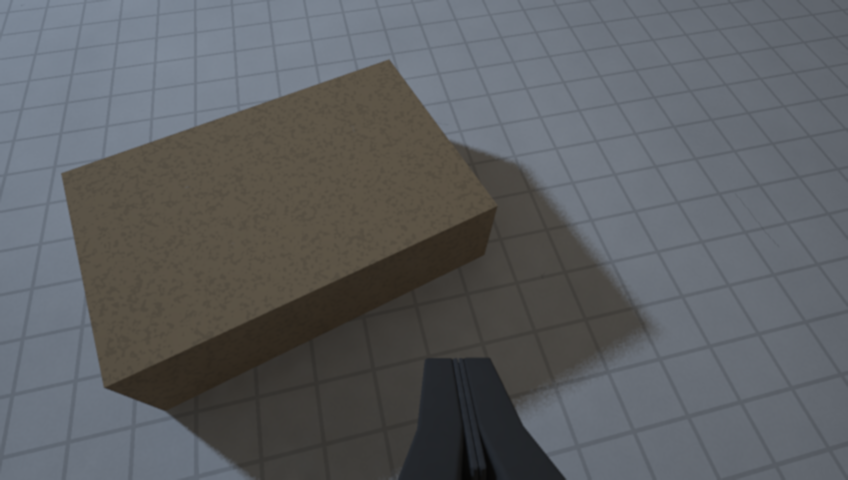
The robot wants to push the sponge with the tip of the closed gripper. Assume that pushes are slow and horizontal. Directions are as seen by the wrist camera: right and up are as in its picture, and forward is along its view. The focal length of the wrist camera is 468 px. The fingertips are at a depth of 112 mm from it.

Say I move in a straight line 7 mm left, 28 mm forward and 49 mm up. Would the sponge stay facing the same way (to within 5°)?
No.

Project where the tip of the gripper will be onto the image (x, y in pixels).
(427, 193)

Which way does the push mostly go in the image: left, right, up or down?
up

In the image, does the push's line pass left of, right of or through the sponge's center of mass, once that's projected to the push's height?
Right of it

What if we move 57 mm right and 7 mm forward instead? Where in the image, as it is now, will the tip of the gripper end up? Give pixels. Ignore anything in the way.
(676, 379)

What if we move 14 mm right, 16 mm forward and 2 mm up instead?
(504, 360)
